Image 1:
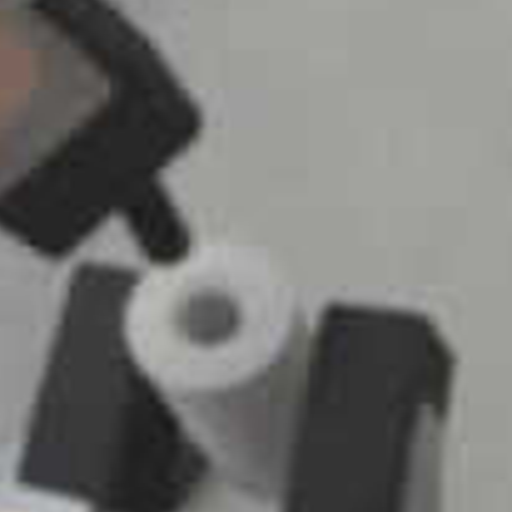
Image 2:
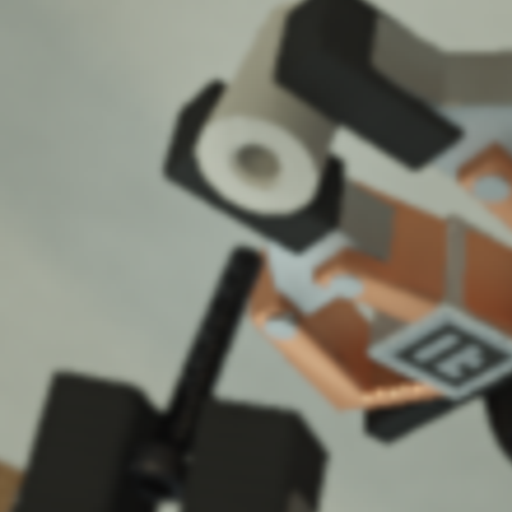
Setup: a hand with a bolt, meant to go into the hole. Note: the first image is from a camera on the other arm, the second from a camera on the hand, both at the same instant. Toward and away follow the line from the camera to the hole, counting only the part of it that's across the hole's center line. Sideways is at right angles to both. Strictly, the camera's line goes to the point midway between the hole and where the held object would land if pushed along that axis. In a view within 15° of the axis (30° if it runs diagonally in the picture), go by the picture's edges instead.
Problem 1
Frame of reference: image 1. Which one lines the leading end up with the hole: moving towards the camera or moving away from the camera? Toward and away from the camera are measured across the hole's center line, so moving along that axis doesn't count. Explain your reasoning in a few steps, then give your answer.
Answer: Image 1: leading end at (168, 247), hole at (208, 313)
Image 2: leading end at (248, 256), hole at (256, 166)
Let g be the gap along the axis, d the offset away from image 1's camera, and s the offset to the right in image 1
s ≈ -0.1 mm
In image 1 it looks 5.4 mm out along the axis: 0.58 g + 0.81 d = 5.4
In image 2 it looks 3.1 mm across the axis (right is positive): -0.91 d - 0.42 s = 3.1
Solving: g = 14.0 mm, d = -3.4 mm
Answer: away
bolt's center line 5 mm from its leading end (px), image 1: (146, 207)
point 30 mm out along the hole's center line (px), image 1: (74, 72)
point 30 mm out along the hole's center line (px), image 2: (168, 361)
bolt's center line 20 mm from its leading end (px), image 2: (190, 400)
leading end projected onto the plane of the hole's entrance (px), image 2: (284, 170)
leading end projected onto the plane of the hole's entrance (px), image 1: (226, 343)
